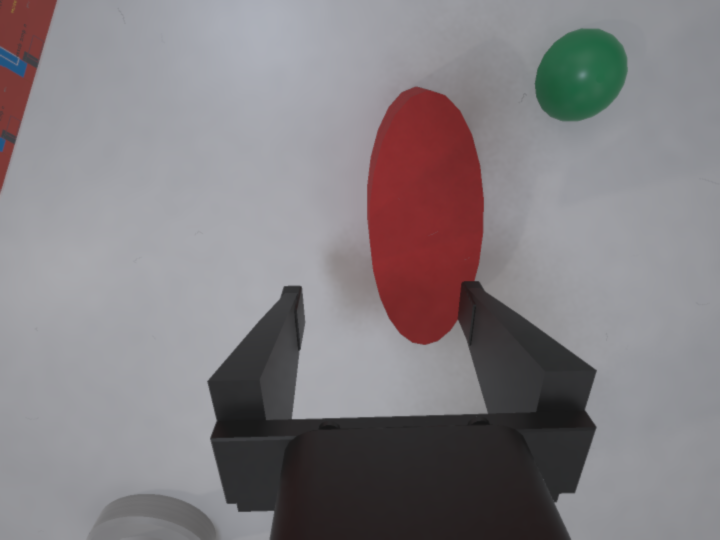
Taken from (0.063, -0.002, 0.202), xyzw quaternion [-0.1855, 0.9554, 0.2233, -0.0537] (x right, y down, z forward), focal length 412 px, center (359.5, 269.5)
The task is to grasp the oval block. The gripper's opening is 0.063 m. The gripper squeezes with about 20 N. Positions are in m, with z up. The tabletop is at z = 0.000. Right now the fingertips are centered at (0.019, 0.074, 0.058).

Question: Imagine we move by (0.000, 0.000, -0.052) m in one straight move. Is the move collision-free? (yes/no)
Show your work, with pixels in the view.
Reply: Path of the gripper's tip: (381, 302) to (375, 251)
Height above the table: 0.058 m to 0.006 m
After 0.027 m, a finger hits the oval block at (458, 287).
Answer: no

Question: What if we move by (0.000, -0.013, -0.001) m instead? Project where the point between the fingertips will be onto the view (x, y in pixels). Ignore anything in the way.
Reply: (394, 275)

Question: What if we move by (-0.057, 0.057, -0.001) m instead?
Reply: (441, 432)

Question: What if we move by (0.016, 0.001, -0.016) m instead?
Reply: (344, 273)

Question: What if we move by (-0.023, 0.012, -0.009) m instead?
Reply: (416, 330)
